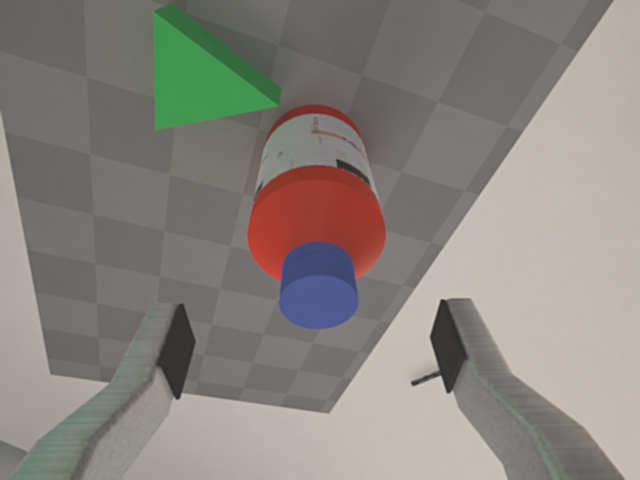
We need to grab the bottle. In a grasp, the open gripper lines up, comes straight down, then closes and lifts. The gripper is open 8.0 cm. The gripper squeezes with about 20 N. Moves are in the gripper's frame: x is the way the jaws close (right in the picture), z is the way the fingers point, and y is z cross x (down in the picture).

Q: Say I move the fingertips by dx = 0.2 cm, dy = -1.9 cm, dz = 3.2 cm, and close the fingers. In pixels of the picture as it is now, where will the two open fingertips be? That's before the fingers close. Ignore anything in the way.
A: (207, 219) and (428, 216)

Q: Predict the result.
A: It slips out as the fingers close.

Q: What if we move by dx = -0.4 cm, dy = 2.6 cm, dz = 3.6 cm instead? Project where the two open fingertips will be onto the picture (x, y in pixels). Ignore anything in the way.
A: (213, 297) and (393, 294)

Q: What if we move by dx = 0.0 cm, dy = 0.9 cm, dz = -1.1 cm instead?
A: (187, 368) and (438, 363)
